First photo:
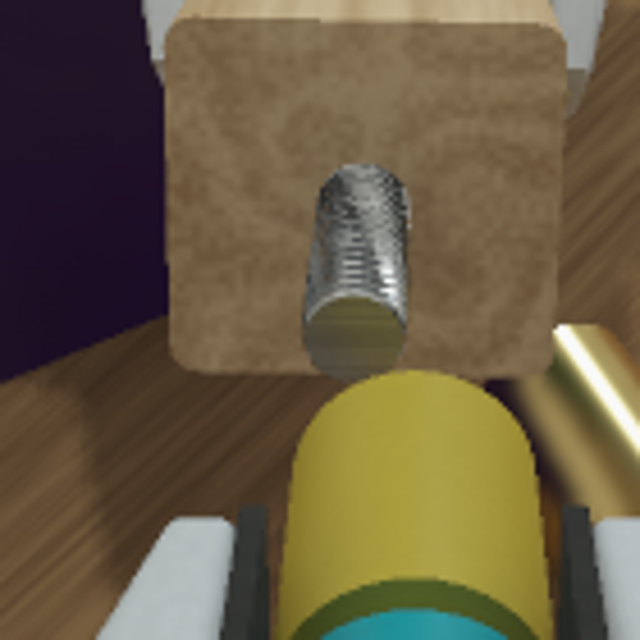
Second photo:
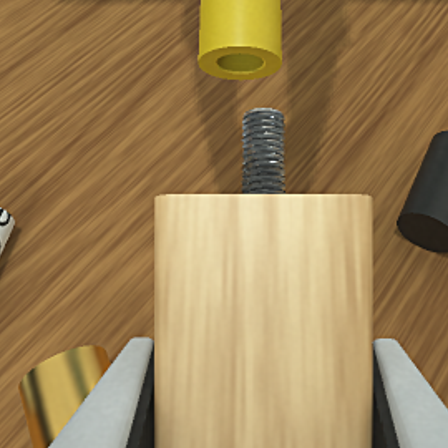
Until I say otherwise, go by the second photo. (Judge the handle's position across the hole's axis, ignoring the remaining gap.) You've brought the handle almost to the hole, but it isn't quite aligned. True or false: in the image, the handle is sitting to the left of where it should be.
False

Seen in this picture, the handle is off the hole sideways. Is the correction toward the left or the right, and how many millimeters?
Toward the left, 3 mm

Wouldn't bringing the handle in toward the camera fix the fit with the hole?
No

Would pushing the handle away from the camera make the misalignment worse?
No

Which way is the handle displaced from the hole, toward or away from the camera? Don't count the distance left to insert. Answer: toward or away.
toward

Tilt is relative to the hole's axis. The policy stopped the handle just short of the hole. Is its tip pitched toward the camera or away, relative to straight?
Its tip is pitched away from the camera.

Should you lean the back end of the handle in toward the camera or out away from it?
away
